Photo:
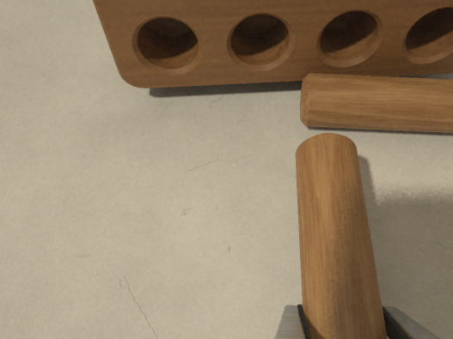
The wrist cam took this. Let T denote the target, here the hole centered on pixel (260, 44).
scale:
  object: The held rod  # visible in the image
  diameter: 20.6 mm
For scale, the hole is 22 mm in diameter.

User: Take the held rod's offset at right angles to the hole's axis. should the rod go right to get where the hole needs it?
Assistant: no
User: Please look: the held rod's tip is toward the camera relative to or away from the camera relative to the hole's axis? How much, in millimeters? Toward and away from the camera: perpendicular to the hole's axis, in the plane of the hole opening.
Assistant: 14.0 mm away
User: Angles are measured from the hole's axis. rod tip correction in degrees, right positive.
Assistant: -6
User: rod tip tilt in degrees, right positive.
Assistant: 6
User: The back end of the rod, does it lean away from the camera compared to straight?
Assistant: No
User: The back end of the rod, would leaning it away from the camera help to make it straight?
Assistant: Yes
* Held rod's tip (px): (325, 149)
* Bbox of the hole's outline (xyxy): [231, 17, 290, 68]
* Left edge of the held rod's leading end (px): (301, 152)
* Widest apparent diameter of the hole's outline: 59 px
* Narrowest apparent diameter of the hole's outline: 50 px
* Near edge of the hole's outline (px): (254, 18)
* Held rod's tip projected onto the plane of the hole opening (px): (305, 64)
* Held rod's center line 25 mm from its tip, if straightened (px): (340, 213)
